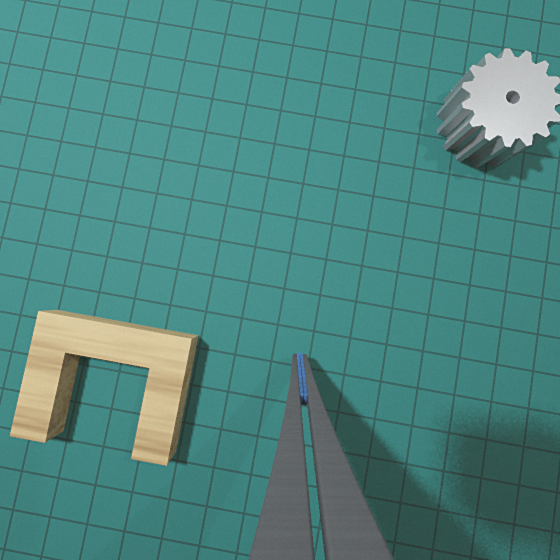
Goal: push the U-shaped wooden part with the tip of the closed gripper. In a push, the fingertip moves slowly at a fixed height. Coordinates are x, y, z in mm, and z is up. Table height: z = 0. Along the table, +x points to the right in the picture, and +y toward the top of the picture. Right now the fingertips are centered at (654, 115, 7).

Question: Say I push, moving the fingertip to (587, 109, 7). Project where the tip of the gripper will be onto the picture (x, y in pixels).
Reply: (168, 369)

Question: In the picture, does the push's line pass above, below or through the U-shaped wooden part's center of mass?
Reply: Through it

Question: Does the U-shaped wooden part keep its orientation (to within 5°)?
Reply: Yes.

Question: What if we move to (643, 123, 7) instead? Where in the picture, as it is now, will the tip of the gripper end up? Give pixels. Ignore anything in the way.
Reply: (277, 341)

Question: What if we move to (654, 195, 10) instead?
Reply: (299, 200)
